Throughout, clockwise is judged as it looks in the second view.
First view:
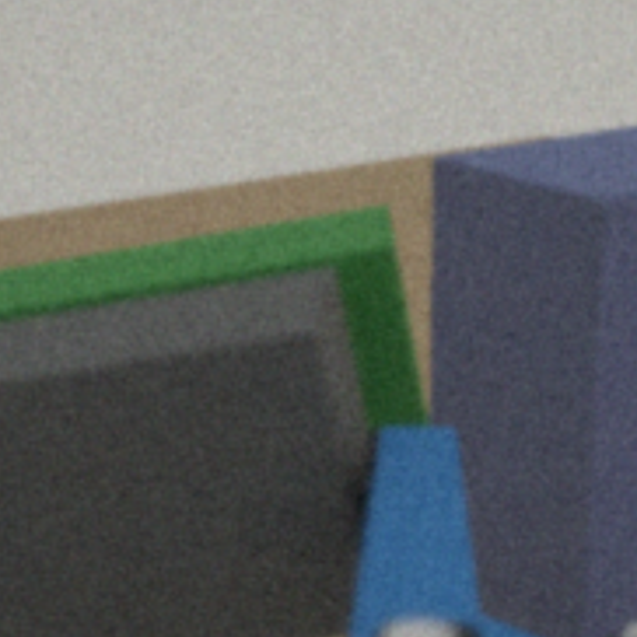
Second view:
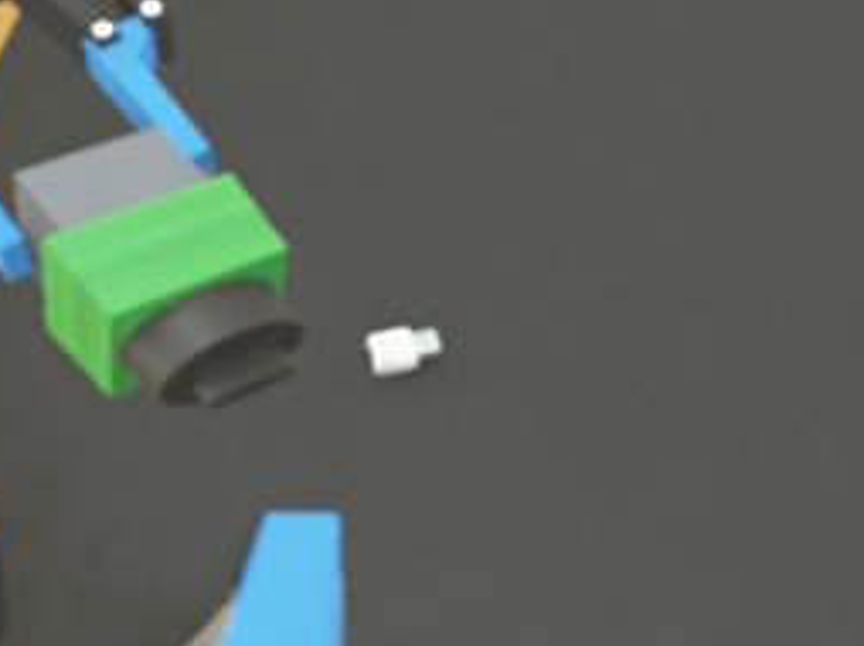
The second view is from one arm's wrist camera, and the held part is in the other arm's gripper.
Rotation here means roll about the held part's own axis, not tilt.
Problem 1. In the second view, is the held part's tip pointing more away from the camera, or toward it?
toward
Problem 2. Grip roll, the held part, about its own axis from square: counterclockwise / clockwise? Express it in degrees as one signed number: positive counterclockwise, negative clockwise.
-10
